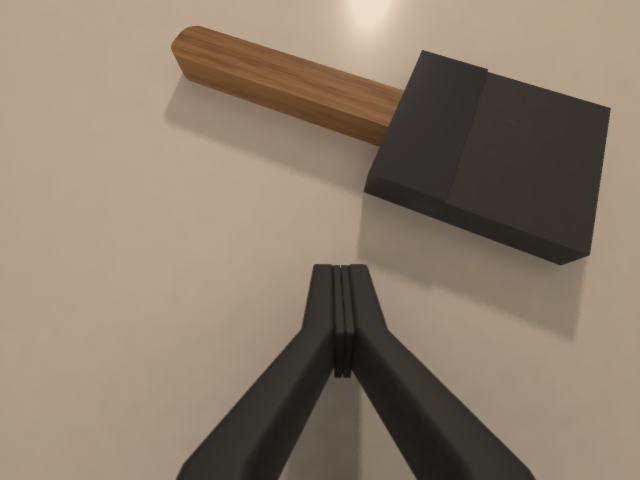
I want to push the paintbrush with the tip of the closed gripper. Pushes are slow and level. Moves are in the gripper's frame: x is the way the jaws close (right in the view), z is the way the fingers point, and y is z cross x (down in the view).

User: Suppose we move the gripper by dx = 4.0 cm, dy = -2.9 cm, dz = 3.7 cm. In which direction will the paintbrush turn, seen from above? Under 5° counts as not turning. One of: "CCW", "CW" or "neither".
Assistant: CCW

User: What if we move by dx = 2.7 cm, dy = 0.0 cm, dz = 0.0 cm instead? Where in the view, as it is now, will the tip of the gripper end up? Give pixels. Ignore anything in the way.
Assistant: (429, 286)
